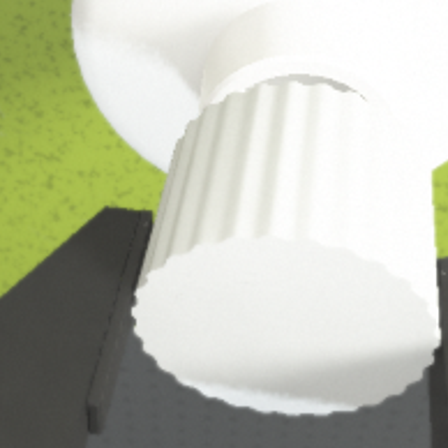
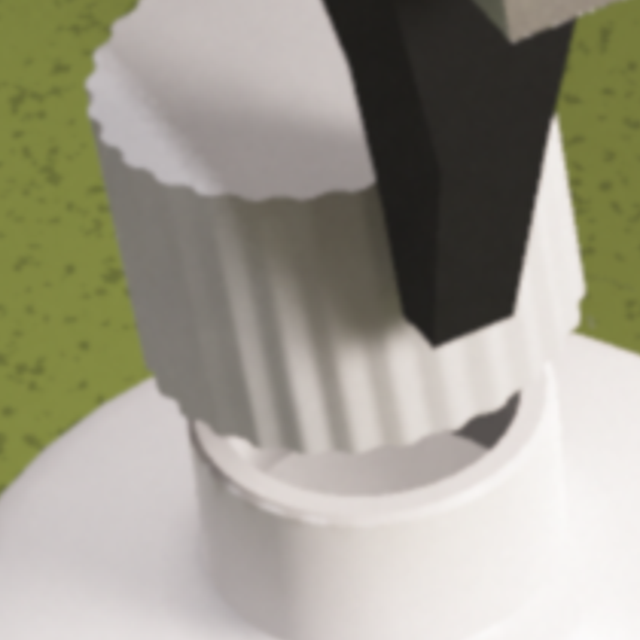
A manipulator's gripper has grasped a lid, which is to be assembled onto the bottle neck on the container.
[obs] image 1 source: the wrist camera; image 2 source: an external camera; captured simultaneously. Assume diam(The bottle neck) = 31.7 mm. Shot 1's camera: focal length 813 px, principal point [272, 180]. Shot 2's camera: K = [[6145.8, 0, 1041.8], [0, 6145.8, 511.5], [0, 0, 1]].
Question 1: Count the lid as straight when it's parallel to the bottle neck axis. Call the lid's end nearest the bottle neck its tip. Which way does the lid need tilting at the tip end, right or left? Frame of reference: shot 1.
Left
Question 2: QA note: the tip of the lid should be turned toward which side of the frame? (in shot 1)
Left
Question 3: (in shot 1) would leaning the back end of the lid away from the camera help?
no
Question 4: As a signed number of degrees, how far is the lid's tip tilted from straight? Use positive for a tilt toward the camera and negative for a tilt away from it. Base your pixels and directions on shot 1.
+2°
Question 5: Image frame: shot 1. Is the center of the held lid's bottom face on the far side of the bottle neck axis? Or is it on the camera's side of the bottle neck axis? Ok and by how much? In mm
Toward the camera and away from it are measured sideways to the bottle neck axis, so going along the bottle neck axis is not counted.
0 mm
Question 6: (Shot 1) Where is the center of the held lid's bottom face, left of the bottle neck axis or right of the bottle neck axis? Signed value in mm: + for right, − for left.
0
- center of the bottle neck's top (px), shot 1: [298, 143]
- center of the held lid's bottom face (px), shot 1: [299, 184]
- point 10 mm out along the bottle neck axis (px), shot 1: [299, 187]
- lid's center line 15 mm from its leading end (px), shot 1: [291, 264]
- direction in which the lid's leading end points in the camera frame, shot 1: [0.10, -0.70, 0.70]
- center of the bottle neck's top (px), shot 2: [370, 394]
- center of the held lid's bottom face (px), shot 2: [363, 312]
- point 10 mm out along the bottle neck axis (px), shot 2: [361, 306]
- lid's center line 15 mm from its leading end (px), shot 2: [335, 171]
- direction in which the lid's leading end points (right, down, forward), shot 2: [0.08, 0.76, 0.64]
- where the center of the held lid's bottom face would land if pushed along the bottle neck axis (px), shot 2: [371, 394]
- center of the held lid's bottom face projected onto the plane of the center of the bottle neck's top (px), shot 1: [298, 142]
